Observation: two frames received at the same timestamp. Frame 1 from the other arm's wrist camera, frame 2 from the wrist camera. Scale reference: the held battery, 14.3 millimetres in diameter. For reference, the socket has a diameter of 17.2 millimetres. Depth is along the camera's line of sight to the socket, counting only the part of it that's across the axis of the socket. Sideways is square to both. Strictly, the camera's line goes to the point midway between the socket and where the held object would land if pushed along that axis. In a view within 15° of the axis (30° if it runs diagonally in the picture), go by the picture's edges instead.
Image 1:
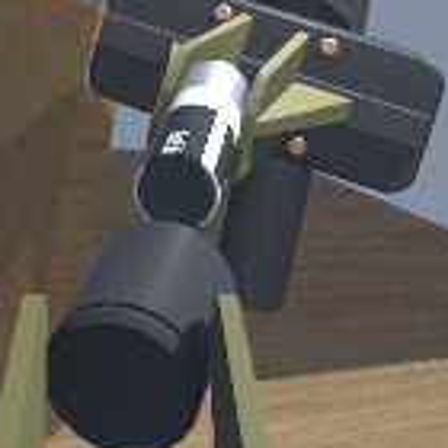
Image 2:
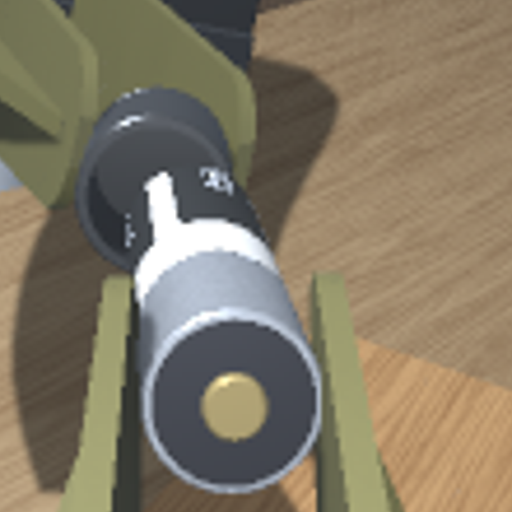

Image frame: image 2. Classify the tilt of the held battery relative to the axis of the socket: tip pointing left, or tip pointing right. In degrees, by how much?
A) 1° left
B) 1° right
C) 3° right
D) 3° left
D

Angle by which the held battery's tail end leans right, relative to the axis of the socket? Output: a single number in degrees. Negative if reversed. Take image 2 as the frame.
3
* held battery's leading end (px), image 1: (175, 193)

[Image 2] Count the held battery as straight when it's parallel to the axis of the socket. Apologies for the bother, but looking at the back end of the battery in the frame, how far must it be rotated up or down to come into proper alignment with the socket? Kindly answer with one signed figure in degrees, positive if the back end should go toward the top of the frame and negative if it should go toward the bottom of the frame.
+2°

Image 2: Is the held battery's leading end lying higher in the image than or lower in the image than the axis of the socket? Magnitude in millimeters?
higher, 1.4 mm
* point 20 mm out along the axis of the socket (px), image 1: (194, 219)
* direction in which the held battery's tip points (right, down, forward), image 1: [-0.20, 0.25, -0.95]
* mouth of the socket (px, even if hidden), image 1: (165, 283)
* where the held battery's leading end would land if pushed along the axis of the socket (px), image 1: (138, 265)
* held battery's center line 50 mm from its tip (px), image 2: (234, 403)
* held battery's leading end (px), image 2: (191, 230)
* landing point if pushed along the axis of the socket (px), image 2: (189, 184)
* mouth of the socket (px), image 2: (155, 196)
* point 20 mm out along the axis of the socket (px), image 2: (153, 234)
